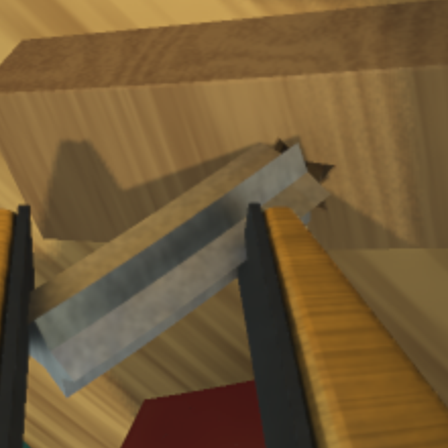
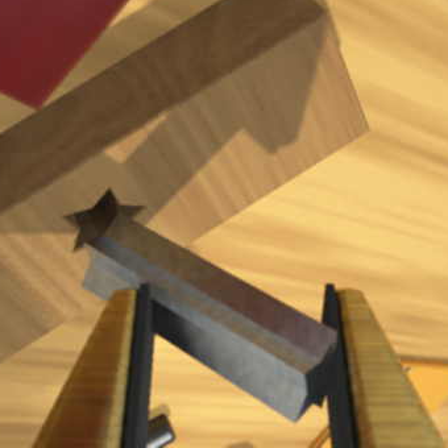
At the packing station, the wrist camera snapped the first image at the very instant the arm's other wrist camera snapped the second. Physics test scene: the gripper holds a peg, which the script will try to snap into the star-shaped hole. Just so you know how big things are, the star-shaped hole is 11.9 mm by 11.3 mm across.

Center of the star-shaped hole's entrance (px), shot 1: (289, 180)
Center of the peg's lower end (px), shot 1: (292, 178)
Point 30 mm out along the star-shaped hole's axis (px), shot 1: (211, 378)
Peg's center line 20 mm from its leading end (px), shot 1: (162, 271)
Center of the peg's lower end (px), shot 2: (107, 251)
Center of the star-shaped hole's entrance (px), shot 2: (103, 222)
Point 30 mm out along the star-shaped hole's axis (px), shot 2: (179, 403)
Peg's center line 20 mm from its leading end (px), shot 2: (217, 317)
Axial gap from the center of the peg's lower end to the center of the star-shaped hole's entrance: 2.7 mm
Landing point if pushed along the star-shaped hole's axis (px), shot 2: (101, 237)
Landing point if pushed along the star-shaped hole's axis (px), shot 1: (298, 163)
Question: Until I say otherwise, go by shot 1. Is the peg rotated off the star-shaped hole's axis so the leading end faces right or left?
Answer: Right
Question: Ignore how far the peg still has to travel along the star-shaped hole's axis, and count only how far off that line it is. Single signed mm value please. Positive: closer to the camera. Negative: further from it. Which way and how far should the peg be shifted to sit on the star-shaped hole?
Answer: -3.1
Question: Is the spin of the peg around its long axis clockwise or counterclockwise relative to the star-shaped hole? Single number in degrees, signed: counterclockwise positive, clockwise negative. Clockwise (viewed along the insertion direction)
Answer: -20
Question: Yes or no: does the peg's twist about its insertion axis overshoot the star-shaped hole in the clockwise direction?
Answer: Yes
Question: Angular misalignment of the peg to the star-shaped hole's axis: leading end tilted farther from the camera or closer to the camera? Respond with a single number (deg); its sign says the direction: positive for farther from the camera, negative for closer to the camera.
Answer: -9
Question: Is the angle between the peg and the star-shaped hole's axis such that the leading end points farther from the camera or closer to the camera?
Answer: Closer
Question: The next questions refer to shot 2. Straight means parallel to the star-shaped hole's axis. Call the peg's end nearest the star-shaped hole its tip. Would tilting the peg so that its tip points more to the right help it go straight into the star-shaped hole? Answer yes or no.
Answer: yes
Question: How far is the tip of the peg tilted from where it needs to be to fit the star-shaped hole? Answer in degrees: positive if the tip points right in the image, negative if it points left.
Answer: -29°
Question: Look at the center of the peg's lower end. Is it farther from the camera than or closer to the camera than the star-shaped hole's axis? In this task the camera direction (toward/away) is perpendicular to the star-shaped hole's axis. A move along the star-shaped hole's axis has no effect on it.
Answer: Farther
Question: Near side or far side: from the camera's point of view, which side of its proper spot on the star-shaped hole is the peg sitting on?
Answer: Far side
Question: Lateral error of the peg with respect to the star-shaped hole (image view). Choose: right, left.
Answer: Left
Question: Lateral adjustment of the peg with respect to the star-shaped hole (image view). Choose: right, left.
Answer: Right
